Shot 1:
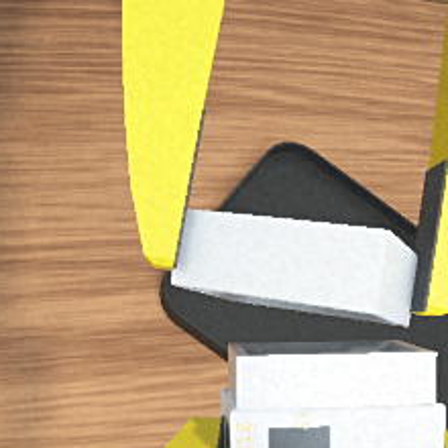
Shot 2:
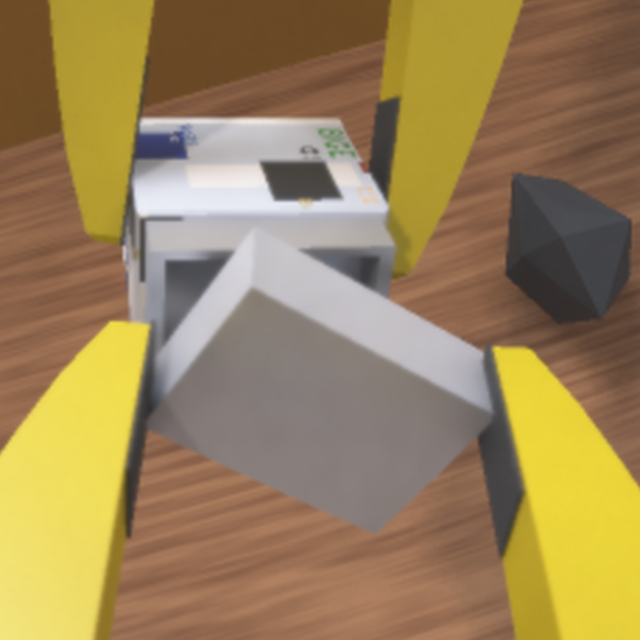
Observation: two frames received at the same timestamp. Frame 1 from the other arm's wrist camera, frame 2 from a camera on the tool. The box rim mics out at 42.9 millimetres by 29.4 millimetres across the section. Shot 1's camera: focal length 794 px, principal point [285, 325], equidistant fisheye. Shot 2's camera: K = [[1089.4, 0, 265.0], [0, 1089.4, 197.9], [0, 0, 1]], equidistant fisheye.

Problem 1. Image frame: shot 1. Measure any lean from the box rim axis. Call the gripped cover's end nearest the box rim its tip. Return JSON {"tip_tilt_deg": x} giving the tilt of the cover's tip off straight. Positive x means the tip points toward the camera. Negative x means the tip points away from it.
{"tip_tilt_deg": 6}
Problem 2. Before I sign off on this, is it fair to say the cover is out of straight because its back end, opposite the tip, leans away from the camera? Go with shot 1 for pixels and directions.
Yes
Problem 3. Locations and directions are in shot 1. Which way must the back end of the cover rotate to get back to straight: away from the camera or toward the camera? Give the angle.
Toward the camera, 6°
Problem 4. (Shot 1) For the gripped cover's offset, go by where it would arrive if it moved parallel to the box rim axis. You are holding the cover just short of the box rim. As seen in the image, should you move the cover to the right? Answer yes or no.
Yes
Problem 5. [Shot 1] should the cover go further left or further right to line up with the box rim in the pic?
further right
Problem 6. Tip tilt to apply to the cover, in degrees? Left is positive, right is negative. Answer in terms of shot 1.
-9°
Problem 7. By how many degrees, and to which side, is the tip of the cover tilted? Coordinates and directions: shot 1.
9° to the left
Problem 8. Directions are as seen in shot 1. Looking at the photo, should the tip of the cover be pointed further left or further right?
It should be pointed further right.
